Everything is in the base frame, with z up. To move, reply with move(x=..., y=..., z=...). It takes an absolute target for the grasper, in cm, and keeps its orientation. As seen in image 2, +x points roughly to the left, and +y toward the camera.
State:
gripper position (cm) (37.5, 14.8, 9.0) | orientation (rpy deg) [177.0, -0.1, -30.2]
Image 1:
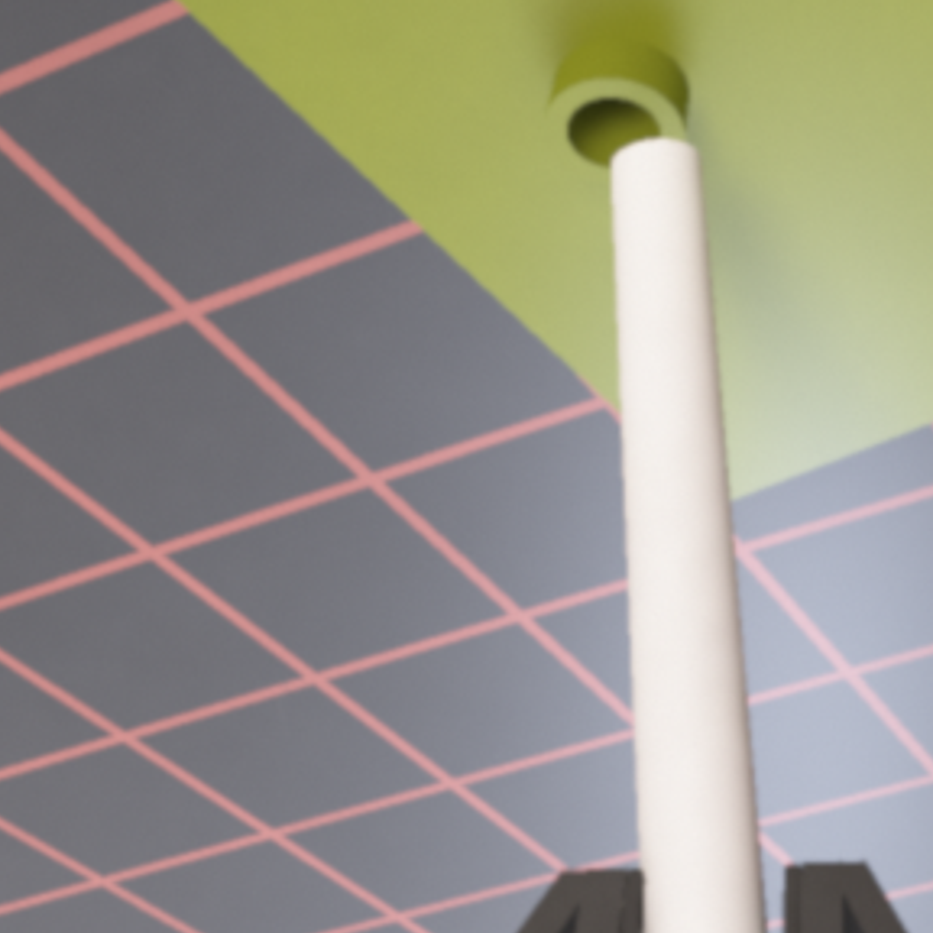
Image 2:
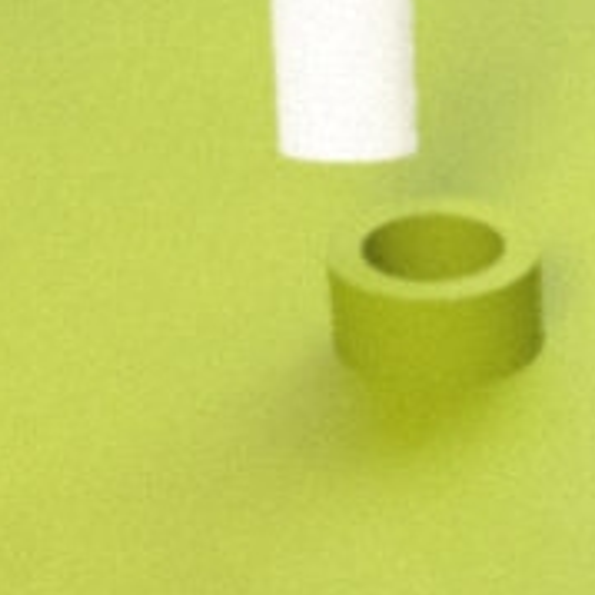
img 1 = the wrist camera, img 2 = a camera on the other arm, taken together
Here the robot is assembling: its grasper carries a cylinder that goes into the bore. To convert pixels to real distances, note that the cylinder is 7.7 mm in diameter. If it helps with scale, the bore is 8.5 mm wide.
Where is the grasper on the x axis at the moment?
37.5 cm
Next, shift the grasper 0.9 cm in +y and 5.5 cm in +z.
move(x=37.5, y=15.7, z=14.5)
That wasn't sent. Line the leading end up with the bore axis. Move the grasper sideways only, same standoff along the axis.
move(x=37.0, y=14.9, z=9.0)
